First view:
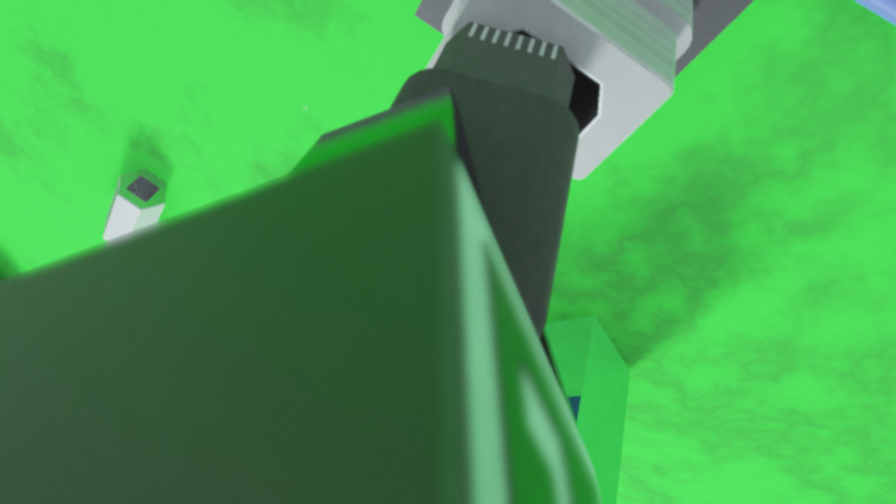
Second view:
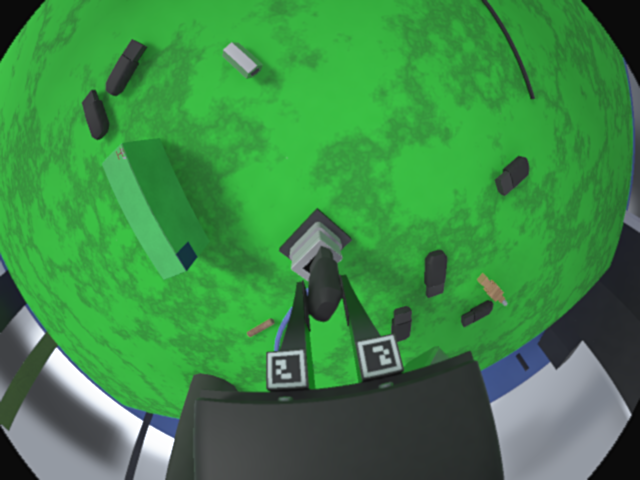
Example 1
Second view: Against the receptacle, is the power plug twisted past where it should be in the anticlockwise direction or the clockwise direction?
anticlockwise
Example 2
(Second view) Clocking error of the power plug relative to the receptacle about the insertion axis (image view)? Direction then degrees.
CCW 20 deg
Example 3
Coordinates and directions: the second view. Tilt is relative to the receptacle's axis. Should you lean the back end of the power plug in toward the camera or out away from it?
toward
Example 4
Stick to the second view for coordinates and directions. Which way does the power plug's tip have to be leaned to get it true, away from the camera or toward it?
Away
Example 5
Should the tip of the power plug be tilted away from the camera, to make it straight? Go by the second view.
Yes
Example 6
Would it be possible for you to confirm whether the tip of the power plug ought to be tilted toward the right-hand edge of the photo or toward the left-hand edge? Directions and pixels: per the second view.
It ought to be tilted toward the left-hand edge.
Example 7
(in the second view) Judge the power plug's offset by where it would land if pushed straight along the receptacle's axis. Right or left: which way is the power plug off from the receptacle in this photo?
It's off to the right.
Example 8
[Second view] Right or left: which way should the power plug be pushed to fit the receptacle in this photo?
It should be pushed to the left.
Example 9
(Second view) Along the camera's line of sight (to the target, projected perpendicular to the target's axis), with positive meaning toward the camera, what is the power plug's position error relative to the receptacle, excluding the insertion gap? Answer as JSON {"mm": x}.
{"mm": 3.6}
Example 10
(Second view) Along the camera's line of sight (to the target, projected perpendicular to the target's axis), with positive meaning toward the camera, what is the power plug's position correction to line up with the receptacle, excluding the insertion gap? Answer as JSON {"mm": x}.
{"mm": -3.6}
